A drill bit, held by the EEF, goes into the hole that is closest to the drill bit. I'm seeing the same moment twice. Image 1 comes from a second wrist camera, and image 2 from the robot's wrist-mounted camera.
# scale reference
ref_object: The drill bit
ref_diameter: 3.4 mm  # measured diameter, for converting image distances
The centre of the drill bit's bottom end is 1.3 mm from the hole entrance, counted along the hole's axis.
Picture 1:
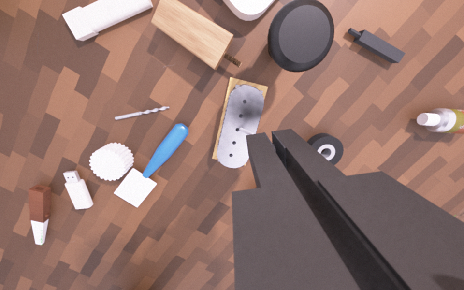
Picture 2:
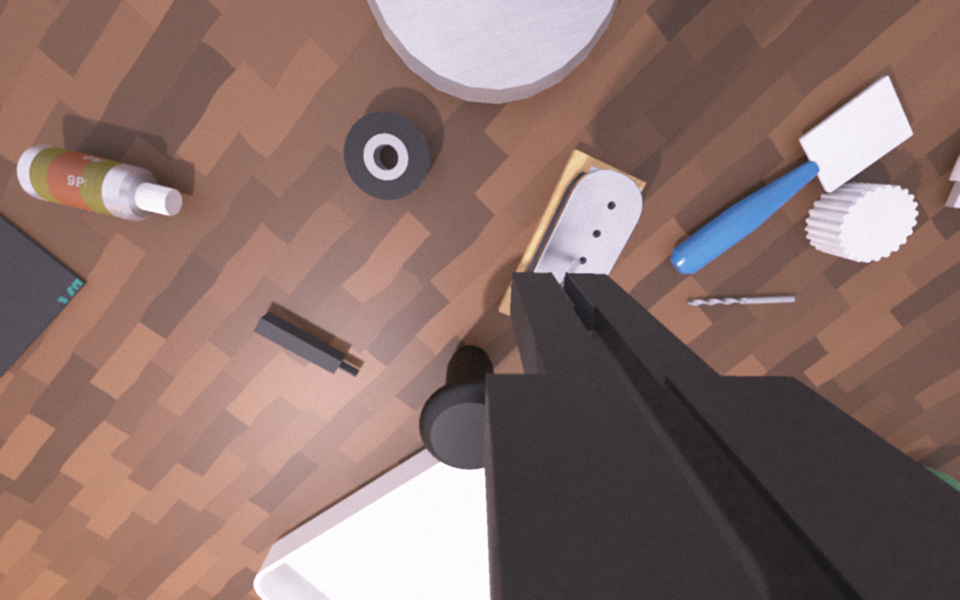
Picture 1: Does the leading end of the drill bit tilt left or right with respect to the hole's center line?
left

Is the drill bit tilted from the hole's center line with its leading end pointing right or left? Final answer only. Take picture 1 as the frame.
left
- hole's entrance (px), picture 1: (237, 129)
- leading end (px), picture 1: (240, 129)
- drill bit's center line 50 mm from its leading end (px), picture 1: (270, 143)
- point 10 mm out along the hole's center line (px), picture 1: (238, 132)
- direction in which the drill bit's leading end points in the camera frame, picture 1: [-0.36, -0.27, 0.89]
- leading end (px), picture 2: (576, 261)
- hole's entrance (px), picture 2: (582, 260)
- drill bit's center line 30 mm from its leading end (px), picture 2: (567, 279)
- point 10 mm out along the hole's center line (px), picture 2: (588, 266)
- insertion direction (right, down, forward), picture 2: [-0.02, -0.34, 0.94]
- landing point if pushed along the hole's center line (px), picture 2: (575, 261)
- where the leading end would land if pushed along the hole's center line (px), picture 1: (240, 129)

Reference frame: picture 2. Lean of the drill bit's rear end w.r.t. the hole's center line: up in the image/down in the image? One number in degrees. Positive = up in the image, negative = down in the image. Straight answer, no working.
0
